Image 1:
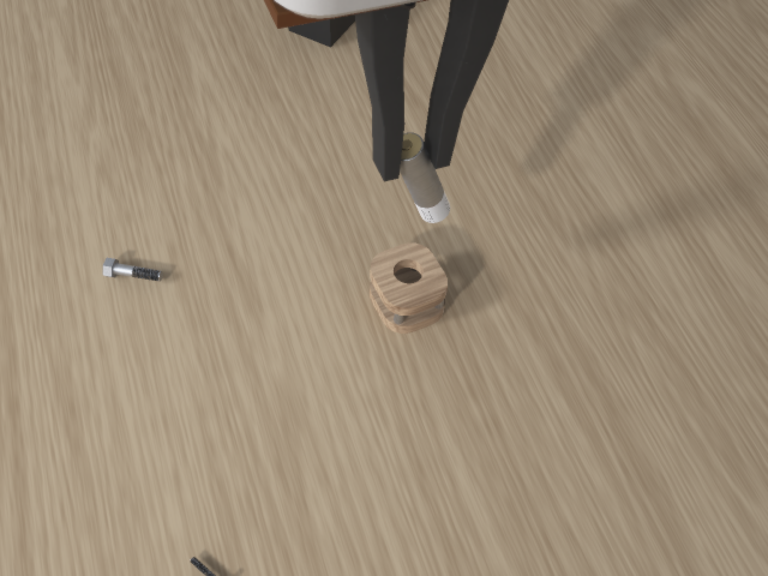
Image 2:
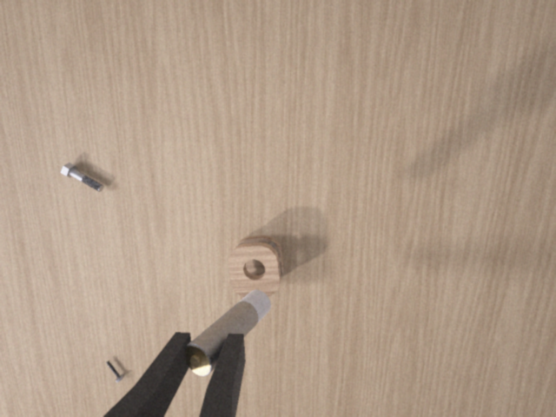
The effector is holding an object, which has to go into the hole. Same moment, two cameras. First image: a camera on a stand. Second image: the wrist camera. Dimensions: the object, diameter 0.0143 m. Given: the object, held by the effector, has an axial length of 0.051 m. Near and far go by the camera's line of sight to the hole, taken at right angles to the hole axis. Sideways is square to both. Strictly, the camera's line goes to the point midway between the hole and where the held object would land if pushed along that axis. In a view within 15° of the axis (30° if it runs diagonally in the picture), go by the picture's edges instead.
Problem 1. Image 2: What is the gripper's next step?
Tilt the object's tail end 17.9° right and 8.0° toward the camera, pivoting on its leading end. Move the object 10.1 mm left and 4.9 mm away from the camera. Then slide it straight in.
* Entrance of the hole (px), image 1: (408, 271)
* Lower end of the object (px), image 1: (435, 210)
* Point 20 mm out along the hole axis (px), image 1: (410, 246)
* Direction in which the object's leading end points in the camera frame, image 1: [0.29, 0.45, 0.84]
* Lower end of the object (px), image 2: (259, 301)
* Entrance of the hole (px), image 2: (254, 269)
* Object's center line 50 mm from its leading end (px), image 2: (196, 360)
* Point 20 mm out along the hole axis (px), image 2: (247, 283)
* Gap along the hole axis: 41.7 mm
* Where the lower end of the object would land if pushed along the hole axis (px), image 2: (271, 269)
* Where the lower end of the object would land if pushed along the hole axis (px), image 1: (428, 264)
